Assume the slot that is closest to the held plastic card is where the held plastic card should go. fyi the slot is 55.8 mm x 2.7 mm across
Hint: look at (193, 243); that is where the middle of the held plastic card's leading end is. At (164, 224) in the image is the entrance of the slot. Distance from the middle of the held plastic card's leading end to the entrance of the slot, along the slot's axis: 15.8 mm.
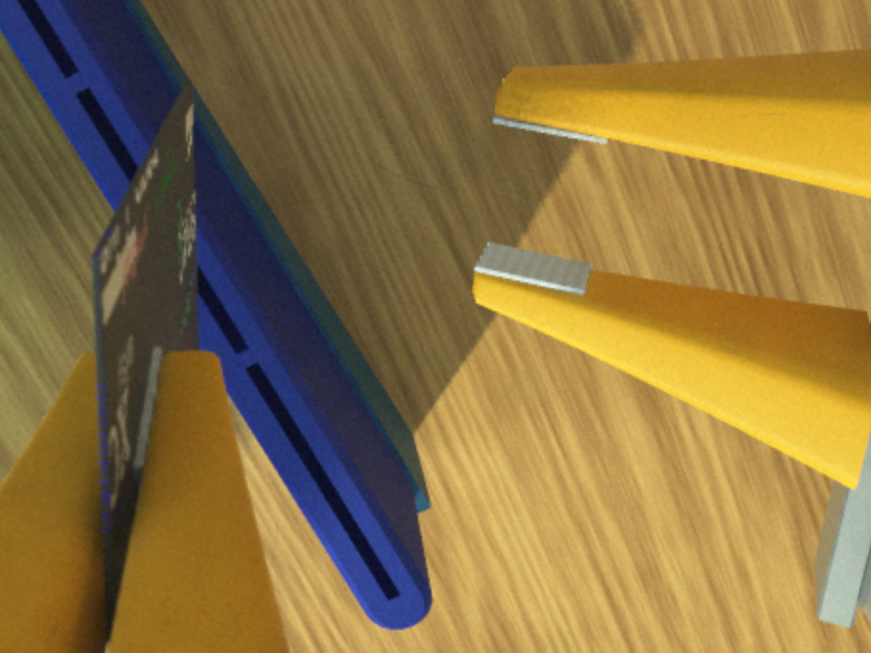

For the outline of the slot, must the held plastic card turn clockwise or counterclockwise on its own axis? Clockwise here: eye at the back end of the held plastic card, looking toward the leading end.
counterclockwise
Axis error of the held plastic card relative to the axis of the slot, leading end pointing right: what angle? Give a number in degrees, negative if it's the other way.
2
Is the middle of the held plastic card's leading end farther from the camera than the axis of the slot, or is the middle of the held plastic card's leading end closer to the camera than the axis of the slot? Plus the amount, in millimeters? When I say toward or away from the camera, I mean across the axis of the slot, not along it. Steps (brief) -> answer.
Leading end at (193, 243), slot at (164, 224)
Gap along the axis ≈ 15.8 mm
Pushed straight in, it lands at (200, 209)
Its miss has a component of 22.5 px closer to the camera
Scale that way ≈ 5.36 px/mm
Offset = 22.5 / 5.36 = 4.2 mm
Answer: closer, 4.2 mm
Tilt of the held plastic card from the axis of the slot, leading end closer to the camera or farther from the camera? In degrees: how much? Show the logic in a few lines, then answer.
If it were straight, the held plastic card would be seen about 22° from end-on
It's seen about 19° from end-on
Its back end leans 22 - 19 = 3° closer to the camera, so its leading end points farther from the camera
Answer: farther, 3°
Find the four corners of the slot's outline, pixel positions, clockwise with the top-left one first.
(75, 94), (88, 86), (249, 348), (236, 355)
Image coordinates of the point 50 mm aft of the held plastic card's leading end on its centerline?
(155, 371)
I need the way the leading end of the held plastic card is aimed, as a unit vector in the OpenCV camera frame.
[0.02, -0.18, 0.98]
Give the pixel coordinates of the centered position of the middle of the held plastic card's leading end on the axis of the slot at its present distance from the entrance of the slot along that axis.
(155, 259)
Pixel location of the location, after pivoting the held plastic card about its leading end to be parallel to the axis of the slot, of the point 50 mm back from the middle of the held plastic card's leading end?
(165, 396)
